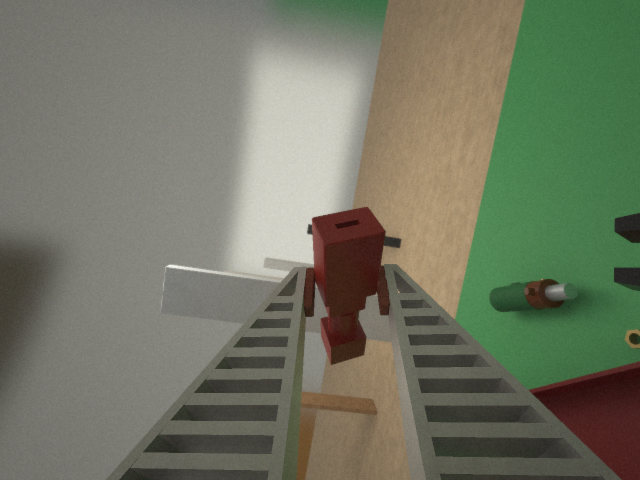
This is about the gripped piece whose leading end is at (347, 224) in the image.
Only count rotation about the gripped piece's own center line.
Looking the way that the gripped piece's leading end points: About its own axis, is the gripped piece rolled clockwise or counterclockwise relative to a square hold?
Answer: Clockwise

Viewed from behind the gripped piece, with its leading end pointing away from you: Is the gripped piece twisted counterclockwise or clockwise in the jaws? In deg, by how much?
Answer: 19° clockwise
